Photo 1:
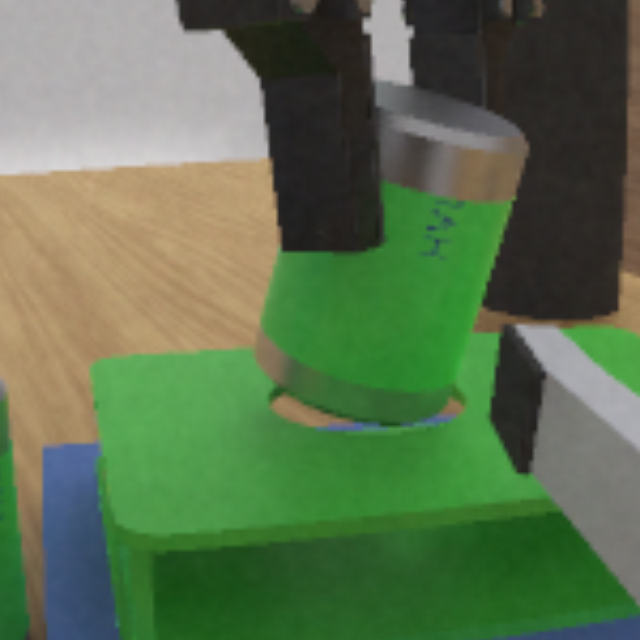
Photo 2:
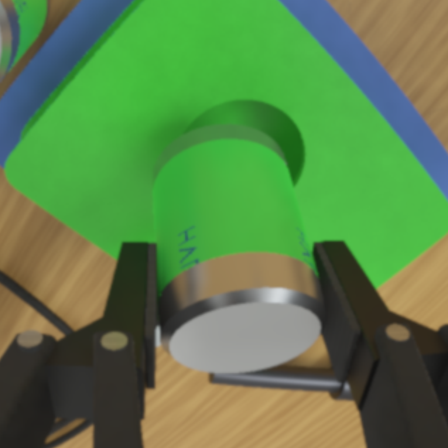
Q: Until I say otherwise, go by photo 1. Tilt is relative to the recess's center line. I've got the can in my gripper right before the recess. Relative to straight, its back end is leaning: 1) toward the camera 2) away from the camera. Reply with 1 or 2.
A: 1

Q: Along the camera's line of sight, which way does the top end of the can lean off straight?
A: Toward the camera

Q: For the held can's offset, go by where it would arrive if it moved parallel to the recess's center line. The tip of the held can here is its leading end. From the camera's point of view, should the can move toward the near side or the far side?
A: Toward the far side.

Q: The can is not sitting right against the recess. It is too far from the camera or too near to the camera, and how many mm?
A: Too near to the camera, by 6 mm.

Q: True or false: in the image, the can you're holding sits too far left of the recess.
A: True

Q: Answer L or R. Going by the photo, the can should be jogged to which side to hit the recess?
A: R

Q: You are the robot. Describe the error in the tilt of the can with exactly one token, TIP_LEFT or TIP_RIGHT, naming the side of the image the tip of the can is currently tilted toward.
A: TIP_LEFT
